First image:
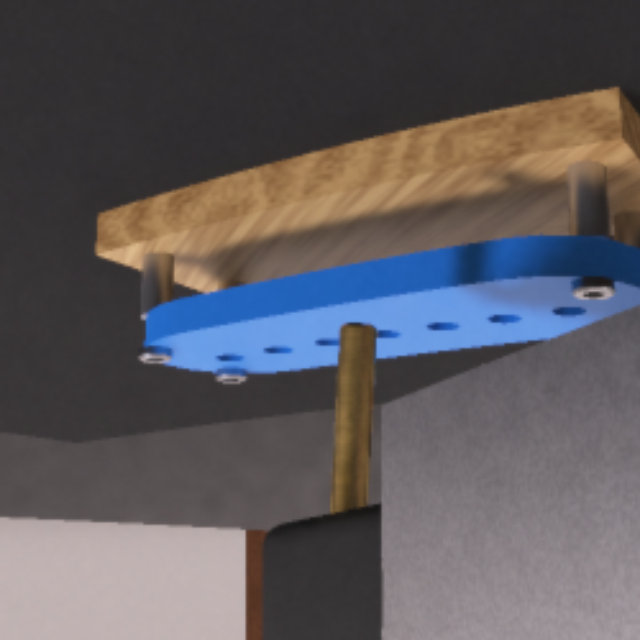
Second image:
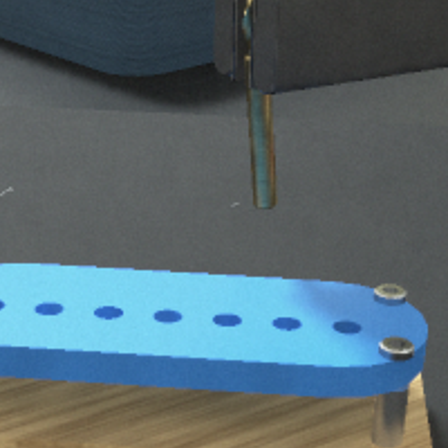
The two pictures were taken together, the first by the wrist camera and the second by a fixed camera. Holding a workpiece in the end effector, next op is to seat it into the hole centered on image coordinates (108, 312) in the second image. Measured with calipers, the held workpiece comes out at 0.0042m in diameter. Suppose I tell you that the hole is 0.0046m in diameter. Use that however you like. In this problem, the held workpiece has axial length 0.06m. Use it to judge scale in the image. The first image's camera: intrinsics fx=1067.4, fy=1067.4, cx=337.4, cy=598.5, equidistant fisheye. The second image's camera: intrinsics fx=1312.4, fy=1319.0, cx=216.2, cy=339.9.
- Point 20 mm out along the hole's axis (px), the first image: (330, 476)
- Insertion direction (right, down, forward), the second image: [-0.04, 0.89, 0.45]
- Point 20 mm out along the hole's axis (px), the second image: (108, 191)
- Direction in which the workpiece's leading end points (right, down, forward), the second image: [0.07, 0.86, 0.50]
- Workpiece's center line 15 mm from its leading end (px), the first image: (351, 458)
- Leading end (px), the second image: (265, 205)
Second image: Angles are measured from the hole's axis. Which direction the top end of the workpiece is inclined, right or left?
It is inclined to the left.
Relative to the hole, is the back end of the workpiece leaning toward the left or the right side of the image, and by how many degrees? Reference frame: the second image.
Toward the left side, 6 degrees
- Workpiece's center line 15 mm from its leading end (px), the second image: (260, 123)
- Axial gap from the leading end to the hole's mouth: 7.4 mm
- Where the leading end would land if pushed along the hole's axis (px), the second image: (263, 245)
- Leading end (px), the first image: (358, 325)
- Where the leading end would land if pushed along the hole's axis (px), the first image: (358, 262)
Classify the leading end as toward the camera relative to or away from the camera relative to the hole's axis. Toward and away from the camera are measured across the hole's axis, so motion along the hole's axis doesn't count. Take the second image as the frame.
Away
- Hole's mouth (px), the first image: (330, 342)
